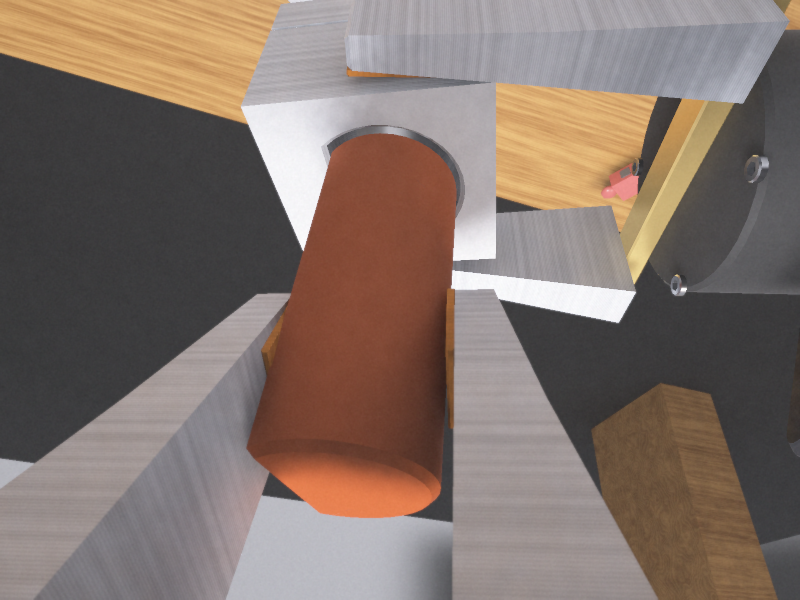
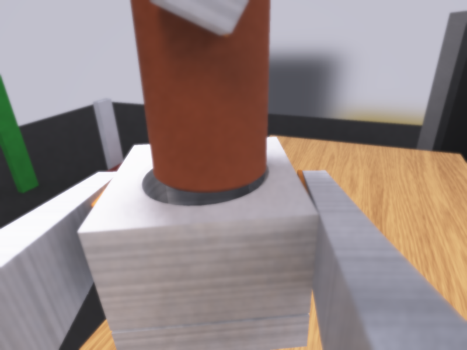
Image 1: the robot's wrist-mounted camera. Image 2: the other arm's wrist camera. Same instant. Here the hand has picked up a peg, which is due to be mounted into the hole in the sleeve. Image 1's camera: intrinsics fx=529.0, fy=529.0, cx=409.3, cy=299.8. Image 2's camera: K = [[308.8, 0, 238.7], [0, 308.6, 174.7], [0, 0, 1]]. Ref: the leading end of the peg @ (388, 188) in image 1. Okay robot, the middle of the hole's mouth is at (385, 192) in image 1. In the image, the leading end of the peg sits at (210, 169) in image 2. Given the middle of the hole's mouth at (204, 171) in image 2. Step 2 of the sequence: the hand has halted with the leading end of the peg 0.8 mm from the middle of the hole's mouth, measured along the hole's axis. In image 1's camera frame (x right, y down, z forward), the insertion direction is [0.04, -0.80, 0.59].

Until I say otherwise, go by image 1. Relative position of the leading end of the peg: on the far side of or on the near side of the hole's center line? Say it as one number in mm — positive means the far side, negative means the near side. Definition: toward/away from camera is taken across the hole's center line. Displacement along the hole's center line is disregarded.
-2.1
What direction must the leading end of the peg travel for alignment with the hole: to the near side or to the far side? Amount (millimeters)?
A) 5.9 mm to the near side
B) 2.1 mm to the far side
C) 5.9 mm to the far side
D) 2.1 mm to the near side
B
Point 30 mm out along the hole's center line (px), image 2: (192, 52)
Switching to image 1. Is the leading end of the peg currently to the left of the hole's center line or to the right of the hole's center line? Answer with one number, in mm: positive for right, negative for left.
0.6
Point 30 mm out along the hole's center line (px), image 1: (374, 302)
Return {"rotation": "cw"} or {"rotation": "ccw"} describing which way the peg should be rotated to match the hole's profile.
{"rotation": "cw"}
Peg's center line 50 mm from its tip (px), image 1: (353, 395)
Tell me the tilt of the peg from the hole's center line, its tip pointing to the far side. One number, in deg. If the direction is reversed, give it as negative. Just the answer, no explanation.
1.0
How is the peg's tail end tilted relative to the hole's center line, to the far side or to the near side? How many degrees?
Near side, 1.0°
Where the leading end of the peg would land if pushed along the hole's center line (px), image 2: (211, 172)
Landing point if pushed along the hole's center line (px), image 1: (388, 185)
